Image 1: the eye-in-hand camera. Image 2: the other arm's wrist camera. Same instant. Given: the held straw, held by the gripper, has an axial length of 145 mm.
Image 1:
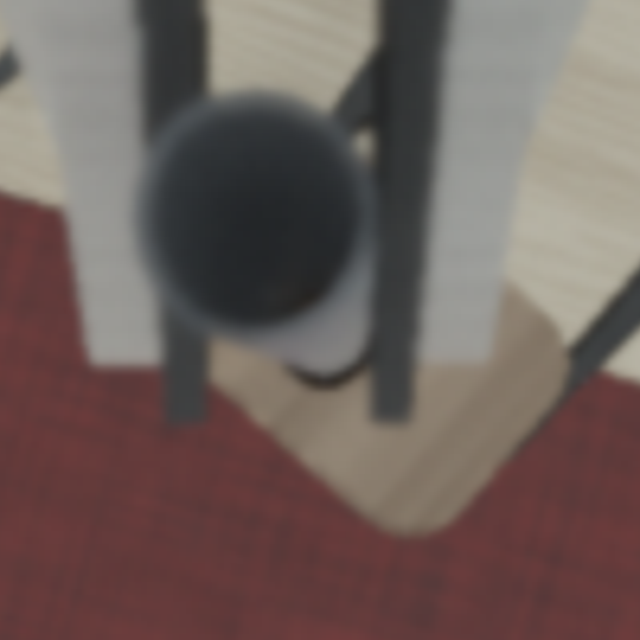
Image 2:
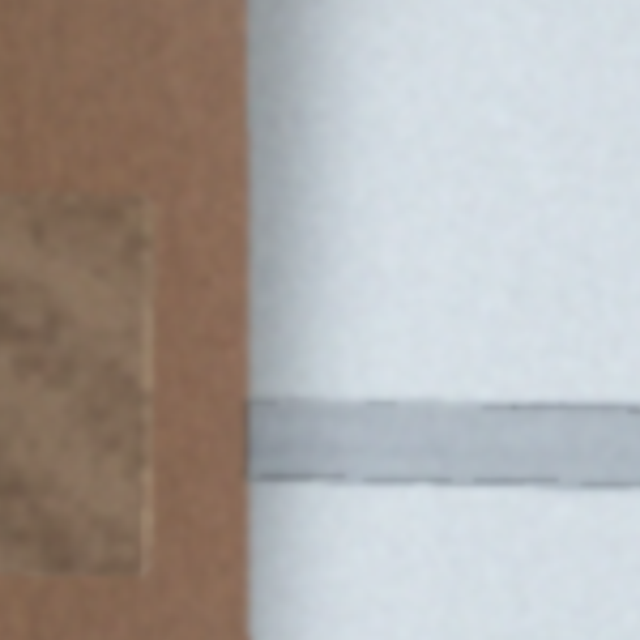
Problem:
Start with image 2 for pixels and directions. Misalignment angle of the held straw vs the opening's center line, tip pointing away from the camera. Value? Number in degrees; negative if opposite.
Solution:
0
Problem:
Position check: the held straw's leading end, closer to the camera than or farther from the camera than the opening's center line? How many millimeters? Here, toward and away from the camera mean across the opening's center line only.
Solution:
closer, 0.4 mm
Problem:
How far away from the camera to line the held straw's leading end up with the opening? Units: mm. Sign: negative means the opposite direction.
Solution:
0.4
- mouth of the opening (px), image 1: x=325, y=337
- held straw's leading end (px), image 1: x=324, y=329
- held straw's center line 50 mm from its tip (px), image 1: x=313, y=312
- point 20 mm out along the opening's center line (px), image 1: x=323, y=332
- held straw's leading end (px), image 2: x=246, y=439
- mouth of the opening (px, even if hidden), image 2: x=150, y=434
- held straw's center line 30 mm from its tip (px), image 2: x=574, y=445
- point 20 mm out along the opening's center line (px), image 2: x=367, y=436
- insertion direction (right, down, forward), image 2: [-1.00, -0.01, 0.05]
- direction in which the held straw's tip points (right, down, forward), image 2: [-1.00, -0.02, 0.05]
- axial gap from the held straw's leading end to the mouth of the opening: 8.8 mm
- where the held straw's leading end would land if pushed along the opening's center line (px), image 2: x=150, y=437
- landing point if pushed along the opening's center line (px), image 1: x=325, y=332
